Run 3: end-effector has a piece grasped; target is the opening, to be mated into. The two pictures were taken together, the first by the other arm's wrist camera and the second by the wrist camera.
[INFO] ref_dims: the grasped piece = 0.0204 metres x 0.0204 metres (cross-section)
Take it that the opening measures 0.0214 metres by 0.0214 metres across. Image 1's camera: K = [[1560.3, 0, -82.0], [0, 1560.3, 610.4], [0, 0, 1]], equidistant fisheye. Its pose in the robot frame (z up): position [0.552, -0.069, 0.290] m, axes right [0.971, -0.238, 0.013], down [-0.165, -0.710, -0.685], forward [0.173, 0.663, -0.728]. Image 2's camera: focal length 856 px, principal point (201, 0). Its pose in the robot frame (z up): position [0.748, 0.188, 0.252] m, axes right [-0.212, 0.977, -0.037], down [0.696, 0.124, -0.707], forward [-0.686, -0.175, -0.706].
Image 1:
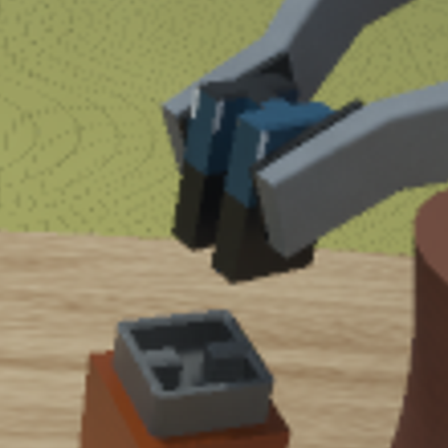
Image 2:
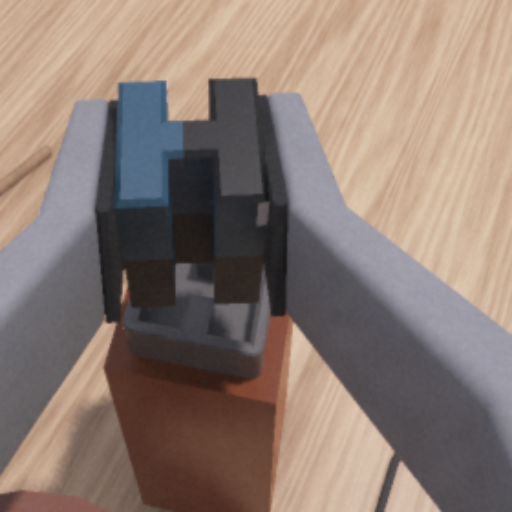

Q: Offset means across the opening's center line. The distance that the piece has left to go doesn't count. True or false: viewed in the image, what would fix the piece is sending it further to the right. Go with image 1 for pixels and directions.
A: False
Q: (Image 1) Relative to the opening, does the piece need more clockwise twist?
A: Yes.
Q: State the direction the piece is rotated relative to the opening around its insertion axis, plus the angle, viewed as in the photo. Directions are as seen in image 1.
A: counterclockwise, 14.3°
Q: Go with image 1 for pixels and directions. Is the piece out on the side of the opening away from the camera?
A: Yes
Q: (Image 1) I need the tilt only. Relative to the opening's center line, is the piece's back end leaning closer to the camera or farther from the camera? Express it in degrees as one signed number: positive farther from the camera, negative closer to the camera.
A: 3.4
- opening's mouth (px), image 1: (195, 350)
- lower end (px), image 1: (240, 253)
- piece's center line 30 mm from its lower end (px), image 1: (266, 119)
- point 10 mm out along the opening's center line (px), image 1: (201, 311)
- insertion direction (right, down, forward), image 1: [-0.01, 0.68, 0.73]
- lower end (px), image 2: (193, 247)
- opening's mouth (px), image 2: (204, 276)
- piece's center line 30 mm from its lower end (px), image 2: (190, 153)
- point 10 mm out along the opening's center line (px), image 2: (202, 250)
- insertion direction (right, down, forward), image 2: [0.04, 0.71, 0.71]
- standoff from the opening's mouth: 23.3 mm
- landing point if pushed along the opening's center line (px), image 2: (198, 310)
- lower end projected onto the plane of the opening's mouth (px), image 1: (224, 345)
